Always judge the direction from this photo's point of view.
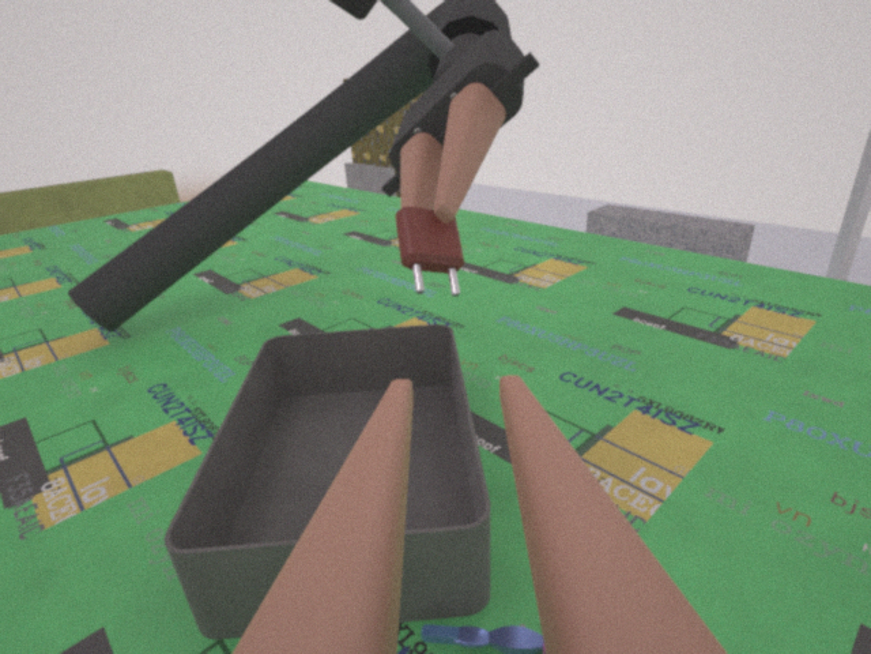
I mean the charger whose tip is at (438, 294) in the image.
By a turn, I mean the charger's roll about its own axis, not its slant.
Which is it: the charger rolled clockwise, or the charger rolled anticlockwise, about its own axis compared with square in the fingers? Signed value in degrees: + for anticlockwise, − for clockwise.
22
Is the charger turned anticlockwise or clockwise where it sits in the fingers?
anticlockwise
